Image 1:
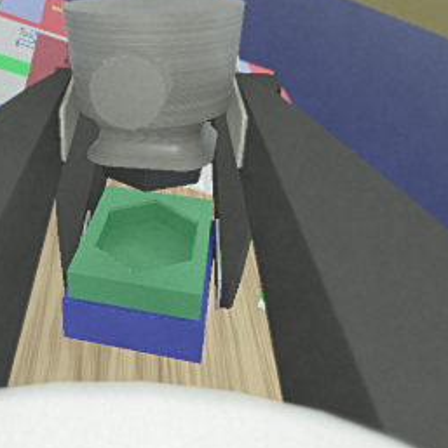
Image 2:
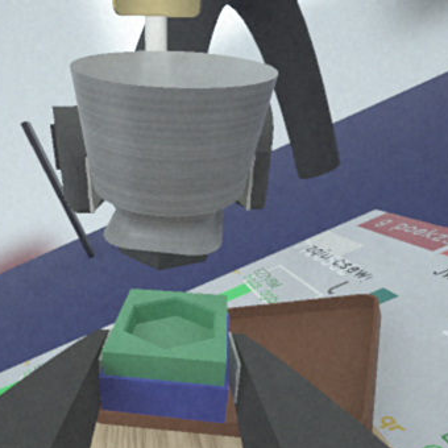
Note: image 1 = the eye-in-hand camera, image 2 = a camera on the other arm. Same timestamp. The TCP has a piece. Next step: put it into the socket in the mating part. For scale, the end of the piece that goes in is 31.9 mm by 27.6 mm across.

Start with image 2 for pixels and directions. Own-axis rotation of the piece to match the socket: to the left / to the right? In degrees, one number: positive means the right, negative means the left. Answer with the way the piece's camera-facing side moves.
0

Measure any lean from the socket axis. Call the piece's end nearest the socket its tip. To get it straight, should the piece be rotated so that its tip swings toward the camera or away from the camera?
Toward the camera

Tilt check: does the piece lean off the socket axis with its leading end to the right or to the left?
Left

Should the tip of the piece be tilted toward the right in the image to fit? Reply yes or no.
yes

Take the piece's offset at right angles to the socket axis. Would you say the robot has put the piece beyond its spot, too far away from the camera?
Yes
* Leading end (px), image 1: [155, 169]
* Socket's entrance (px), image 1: [147, 232]
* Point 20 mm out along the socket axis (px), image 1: [148, 179]
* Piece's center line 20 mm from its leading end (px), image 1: [154, 104]
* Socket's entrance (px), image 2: [171, 320]
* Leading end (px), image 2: [165, 245]
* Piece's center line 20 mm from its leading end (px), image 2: [168, 184]
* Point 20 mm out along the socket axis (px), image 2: [172, 267]
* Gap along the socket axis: 26.3 mm
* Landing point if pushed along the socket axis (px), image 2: [165, 314]
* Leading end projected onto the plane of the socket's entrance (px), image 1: [153, 240]

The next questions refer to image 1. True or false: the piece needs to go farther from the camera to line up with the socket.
True

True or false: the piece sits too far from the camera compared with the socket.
False

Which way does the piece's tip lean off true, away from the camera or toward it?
Toward
